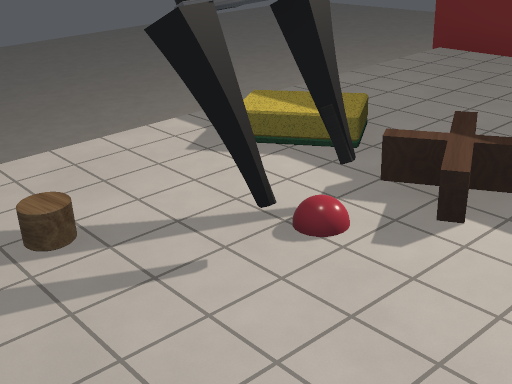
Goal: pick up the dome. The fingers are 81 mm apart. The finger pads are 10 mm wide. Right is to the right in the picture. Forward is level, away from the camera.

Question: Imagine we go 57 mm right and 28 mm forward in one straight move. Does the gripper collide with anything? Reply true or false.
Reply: true
